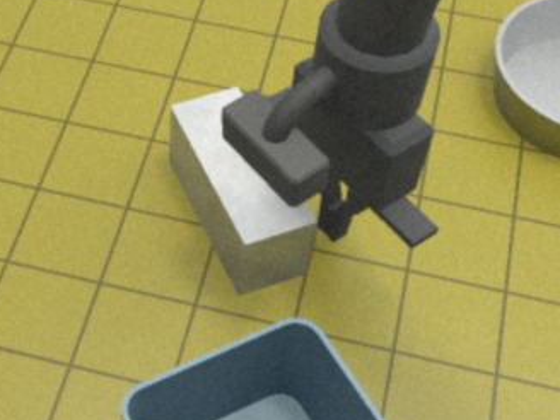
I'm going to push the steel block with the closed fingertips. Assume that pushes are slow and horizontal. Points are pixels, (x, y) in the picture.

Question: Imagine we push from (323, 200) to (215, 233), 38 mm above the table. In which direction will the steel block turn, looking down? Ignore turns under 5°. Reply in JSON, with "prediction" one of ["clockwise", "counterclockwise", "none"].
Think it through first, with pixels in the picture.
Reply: In the picture, it goes mostly left.
The center of mass is at (237, 189). Projected to the push's height, it's at (239, 177).
The push's line passes below the center of mass.
Pushing left, below the center of mass, turns it clockwise.
Answer: {"prediction": "clockwise"}
